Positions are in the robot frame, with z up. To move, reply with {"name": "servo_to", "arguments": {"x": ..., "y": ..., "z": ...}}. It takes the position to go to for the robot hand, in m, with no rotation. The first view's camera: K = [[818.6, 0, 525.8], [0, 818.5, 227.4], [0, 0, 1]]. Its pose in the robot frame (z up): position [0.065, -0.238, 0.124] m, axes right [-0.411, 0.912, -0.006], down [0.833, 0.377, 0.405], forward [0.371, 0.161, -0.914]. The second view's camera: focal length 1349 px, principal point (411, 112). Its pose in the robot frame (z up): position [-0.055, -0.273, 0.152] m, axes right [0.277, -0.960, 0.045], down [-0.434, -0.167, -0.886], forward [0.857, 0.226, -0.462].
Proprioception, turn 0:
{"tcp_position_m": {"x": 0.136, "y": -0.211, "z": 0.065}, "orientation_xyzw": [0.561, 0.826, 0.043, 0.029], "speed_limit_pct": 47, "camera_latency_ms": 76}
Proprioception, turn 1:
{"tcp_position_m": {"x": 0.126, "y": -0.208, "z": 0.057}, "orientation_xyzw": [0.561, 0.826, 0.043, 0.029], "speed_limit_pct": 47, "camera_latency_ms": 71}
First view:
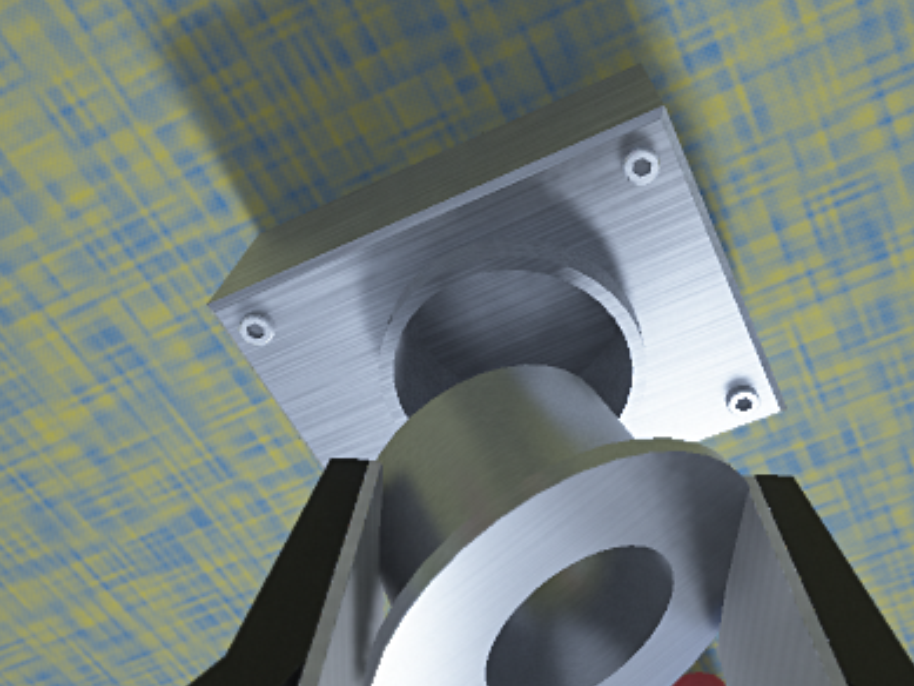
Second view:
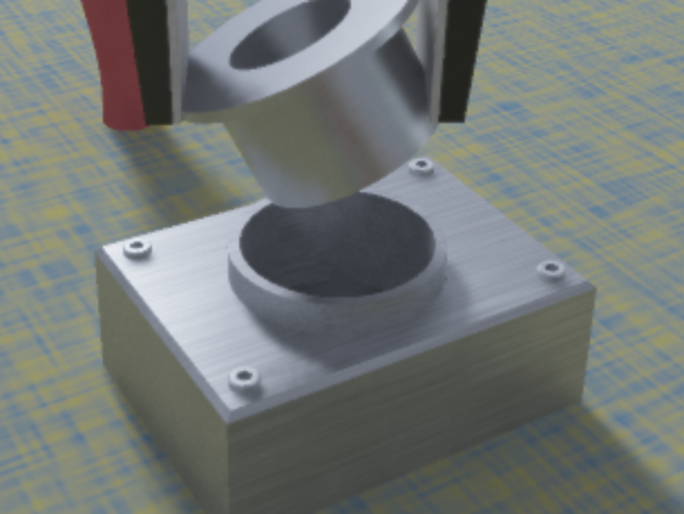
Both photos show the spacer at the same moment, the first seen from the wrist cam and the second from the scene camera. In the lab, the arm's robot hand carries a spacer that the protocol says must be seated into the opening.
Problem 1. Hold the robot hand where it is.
{"name": "servo_to", "arguments": {"x": 0.126, "y": -0.208, "z": 0.057}}
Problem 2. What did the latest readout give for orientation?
[0.561, 0.826, 0.043, 0.029]
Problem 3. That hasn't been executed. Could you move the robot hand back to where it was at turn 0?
{"name": "servo_to", "arguments": {"x": 0.136, "y": -0.211, "z": 0.065}}
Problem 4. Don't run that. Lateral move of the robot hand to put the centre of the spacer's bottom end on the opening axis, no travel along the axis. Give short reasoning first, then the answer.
Now at {"x": 0.126, "y": -0.208, "z": 0.057}
Move by {"x": -0.004, "y": 0.001, "z": 0.000}
x: 0.126 - 0.004 = 0.122
y: -0.208 + 0.001 = -0.207
z: 0.057 + 0.000 = 0.057
Answer: {"name": "servo_to", "arguments": {"x": 0.122, "y": -0.207, "z": 0.057}}
